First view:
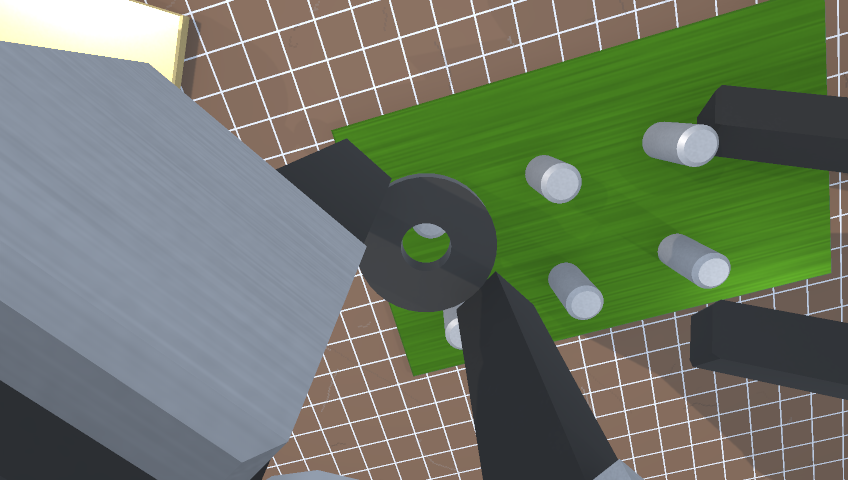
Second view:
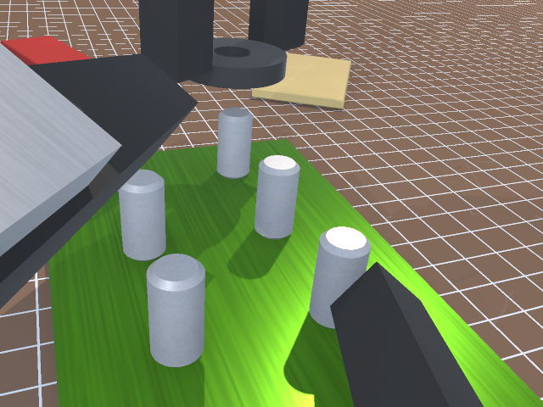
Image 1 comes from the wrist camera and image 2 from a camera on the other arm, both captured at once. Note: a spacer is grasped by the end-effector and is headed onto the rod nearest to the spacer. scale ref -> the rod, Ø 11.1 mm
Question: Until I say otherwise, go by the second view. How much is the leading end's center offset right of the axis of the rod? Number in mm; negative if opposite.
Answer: -1.9
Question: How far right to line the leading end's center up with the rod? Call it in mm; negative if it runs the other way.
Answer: 1.9
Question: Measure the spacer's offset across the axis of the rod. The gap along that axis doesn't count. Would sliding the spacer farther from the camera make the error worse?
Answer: Yes
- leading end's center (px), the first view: [426, 240]
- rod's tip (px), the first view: [430, 220]
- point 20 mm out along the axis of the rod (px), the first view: [432, 241]
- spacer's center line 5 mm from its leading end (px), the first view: [426, 246]
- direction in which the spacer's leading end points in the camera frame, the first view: [0.00, -0.29, 0.96]
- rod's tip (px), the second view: [235, 112]
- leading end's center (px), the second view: [231, 71]
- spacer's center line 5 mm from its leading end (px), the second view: [232, 55]
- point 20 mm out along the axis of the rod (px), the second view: [238, 49]
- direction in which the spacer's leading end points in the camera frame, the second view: [-0.07, 0.86, 0.51]
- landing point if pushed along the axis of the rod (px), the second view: [230, 110]
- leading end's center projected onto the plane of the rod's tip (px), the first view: [425, 226]
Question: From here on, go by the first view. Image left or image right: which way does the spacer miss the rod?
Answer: Image left
